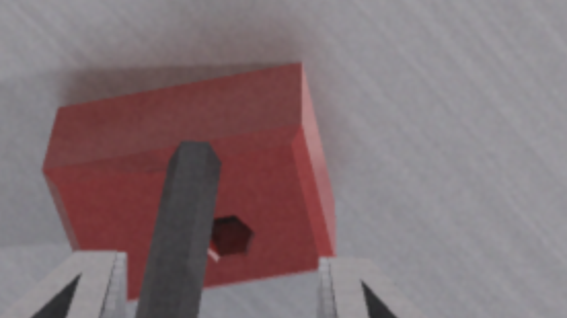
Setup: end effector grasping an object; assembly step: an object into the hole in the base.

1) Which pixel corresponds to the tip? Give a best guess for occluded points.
[195, 160]
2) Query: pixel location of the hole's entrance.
[226, 238]
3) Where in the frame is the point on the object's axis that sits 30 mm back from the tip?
[170, 296]
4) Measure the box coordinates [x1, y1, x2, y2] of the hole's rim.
[200, 217, 251, 258]
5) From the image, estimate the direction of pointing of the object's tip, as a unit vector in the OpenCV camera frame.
[0.05, -0.58, 0.81]
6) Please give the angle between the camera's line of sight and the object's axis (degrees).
29°
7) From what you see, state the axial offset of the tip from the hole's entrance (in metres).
0.002 m
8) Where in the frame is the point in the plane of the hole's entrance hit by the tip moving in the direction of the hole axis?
[196, 151]
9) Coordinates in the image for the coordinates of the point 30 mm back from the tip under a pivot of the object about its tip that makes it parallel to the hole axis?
[178, 314]
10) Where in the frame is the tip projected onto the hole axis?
[225, 247]
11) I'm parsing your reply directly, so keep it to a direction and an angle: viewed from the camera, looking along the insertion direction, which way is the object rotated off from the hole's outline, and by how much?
clockwise 14°
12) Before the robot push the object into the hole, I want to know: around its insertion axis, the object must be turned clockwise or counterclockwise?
Counterclockwise
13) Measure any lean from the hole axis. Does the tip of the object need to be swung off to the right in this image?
No.
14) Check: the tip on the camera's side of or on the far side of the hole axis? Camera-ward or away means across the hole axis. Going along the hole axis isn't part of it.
Camera's side
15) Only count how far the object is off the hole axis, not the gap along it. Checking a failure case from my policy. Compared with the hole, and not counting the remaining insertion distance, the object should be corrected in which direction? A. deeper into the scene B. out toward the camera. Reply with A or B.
A
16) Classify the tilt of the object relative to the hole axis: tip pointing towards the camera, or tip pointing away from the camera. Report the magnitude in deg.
Away, 4°
